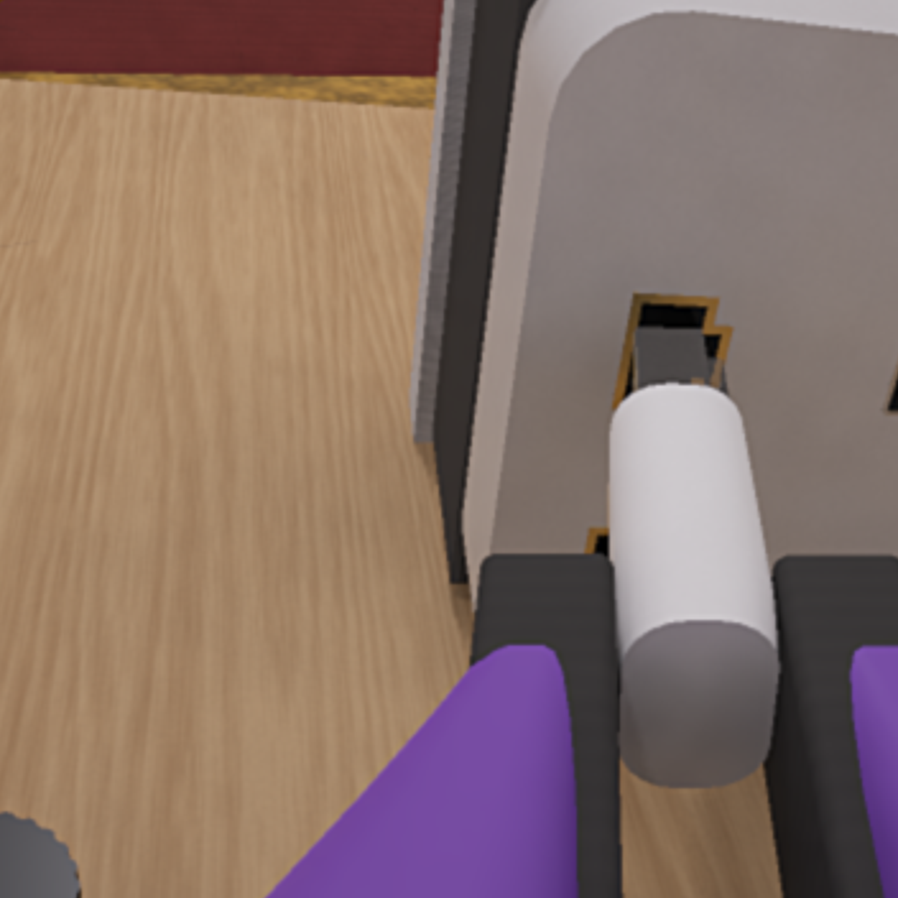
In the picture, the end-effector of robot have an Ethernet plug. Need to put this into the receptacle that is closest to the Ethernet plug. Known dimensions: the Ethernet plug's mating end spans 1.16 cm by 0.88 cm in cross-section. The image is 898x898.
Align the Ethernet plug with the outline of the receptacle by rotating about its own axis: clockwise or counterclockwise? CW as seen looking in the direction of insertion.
clockwise
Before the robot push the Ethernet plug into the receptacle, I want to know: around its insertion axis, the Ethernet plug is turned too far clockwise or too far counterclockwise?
Too far counterclockwise
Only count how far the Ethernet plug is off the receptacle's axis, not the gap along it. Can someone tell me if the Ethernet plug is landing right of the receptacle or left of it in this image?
It's landing left of it.
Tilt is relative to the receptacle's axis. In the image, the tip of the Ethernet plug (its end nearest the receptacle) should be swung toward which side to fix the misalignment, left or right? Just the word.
left
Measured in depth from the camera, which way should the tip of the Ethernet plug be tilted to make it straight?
Toward the camera
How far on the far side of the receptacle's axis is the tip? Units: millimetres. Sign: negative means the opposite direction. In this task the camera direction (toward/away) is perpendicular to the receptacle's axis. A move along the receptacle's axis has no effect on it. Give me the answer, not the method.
-2
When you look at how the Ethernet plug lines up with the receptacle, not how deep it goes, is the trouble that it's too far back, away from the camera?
No
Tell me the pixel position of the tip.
(665, 377)
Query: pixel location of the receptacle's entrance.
(664, 354)
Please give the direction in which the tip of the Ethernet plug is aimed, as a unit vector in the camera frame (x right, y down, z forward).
[-0.03, -0.54, 0.84]
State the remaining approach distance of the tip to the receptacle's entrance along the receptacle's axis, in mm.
6 mm
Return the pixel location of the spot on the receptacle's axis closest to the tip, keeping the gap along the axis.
(678, 387)
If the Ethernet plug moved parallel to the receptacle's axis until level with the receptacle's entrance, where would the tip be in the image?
(652, 344)
